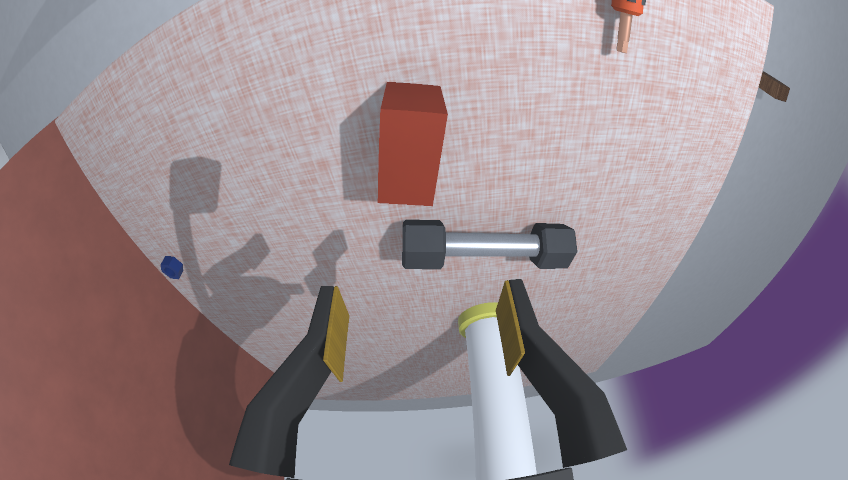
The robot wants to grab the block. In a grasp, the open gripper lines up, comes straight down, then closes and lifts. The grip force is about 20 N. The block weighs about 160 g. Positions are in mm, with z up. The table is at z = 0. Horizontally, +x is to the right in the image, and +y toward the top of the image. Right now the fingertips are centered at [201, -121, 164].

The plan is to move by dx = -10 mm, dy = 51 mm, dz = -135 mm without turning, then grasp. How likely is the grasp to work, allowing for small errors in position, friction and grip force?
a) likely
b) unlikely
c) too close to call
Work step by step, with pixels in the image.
Open fingertips: [351, 83] and [452, 78]
Their height above the table: 29 mm
Way in: clear.
The fingers overlap it by 29 mm from their tips.
They meet a corner or a slope.
That's too steep for friction to hold.
Answer: b
